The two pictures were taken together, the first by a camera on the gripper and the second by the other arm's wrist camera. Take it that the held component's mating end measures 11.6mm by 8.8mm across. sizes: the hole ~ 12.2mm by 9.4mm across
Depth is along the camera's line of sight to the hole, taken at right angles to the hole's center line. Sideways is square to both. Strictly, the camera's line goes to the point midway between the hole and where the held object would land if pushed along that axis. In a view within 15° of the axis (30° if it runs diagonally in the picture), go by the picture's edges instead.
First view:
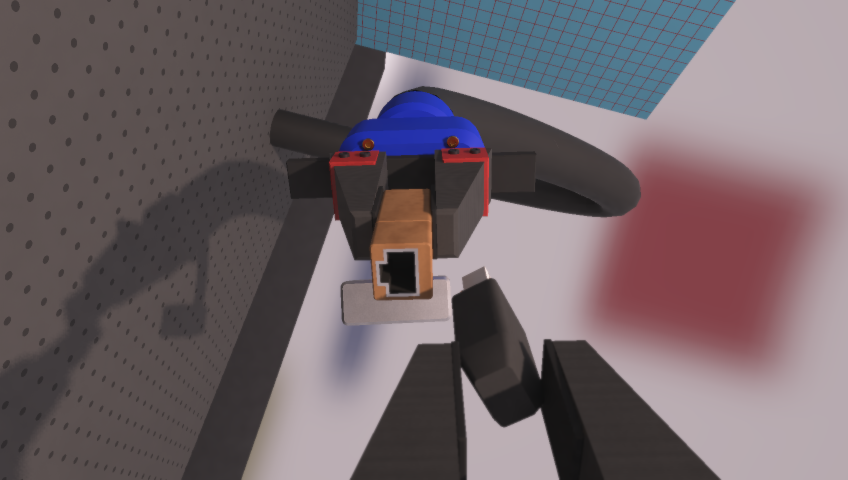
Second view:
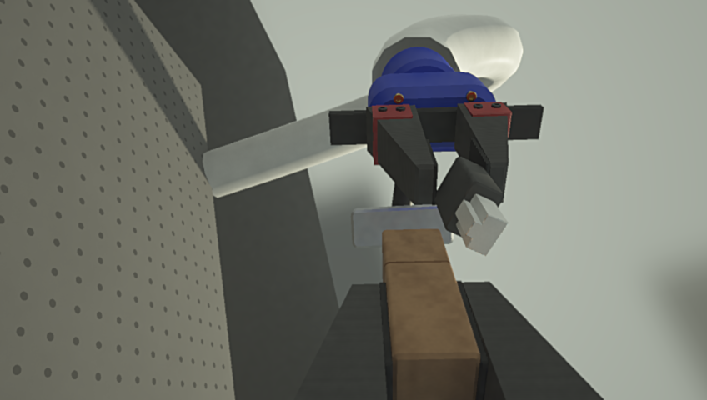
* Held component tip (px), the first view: (483,289)
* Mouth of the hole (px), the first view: (401,272)
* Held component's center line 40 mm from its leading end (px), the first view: (501,378)
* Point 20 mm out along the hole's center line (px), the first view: (397,312)
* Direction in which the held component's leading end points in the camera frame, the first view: [0.01, -0.35, 0.94]
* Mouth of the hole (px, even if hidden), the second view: (410,254)
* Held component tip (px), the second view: (487,235)
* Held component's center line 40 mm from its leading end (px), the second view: (458,183)
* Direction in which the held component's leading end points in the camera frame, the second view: [-0.01, 0.39, -0.92]
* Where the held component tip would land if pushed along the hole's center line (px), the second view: (488,237)
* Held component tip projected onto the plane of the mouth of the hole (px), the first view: (482,287)

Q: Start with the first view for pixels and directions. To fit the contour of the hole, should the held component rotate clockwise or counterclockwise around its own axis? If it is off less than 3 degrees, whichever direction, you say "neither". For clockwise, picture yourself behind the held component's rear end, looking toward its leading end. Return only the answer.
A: Clockwise

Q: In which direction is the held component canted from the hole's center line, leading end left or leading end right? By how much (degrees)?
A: 0 degrees

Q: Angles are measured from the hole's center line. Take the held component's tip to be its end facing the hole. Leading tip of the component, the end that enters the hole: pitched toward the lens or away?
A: Away

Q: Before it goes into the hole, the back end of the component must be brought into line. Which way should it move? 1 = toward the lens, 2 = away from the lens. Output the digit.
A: 2

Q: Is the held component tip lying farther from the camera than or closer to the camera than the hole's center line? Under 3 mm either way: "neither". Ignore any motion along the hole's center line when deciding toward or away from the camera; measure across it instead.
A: Farther

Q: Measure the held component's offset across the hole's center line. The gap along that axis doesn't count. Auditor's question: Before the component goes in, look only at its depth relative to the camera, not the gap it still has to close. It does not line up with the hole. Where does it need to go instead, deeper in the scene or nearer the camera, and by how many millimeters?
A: Nearer the camera, 5.3 mm
